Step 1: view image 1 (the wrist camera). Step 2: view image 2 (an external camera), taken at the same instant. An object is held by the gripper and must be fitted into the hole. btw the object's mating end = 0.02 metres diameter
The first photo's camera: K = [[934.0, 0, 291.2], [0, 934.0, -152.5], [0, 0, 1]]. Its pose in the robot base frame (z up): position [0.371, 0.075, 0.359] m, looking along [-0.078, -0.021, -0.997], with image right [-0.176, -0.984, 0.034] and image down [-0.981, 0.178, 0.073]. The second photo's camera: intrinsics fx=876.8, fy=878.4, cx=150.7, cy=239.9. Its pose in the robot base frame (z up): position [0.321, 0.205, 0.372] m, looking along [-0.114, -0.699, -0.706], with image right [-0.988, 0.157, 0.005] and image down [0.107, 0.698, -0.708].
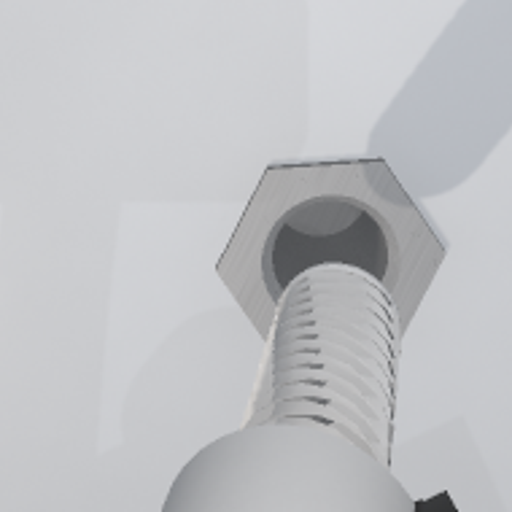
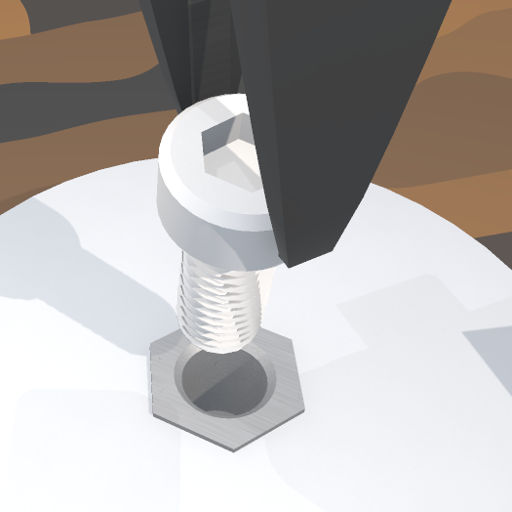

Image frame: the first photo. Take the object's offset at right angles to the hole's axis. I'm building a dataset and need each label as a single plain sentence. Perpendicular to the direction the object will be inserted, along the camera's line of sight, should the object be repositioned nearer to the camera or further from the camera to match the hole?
It should be repositioned further from the camera.
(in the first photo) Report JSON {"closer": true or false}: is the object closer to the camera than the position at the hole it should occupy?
{"closer": true}
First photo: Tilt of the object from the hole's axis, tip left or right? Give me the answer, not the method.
right
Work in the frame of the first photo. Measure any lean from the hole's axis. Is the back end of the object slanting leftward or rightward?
It slants leftward.
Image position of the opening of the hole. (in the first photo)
(331, 262)
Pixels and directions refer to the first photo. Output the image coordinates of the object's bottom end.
(339, 318)
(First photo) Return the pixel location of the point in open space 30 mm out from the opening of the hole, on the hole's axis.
(346, 365)
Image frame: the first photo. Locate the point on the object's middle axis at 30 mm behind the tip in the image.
(312, 458)
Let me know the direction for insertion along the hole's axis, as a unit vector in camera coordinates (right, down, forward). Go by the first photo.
[-0.03, -0.07, 1.00]
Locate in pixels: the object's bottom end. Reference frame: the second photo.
(218, 316)
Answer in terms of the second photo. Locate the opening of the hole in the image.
(225, 374)
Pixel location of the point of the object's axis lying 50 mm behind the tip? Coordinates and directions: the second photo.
(241, 184)
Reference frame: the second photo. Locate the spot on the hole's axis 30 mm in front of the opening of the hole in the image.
(233, 294)
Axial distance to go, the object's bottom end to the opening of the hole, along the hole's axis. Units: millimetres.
22.8 mm
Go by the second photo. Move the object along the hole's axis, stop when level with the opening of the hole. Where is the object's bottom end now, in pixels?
(213, 376)
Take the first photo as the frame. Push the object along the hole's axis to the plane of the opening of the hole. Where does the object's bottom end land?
(328, 246)
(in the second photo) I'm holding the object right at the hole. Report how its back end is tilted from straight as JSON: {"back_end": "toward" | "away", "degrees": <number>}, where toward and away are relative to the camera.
{"back_end": "toward", "degrees": 11}
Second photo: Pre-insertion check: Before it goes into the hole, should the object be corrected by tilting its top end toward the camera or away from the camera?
Its top end should be tilted 11° away from the camera.
